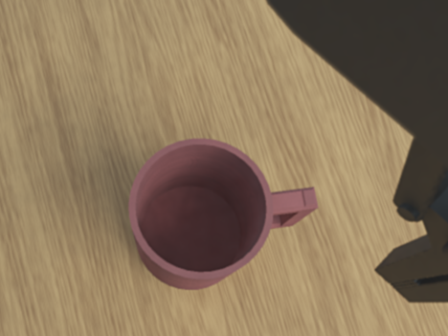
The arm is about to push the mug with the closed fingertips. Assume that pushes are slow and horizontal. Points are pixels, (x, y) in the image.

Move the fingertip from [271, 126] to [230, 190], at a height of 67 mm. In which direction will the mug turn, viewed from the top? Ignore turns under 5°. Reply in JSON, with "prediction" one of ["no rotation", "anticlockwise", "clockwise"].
{"prediction": "no rotation"}
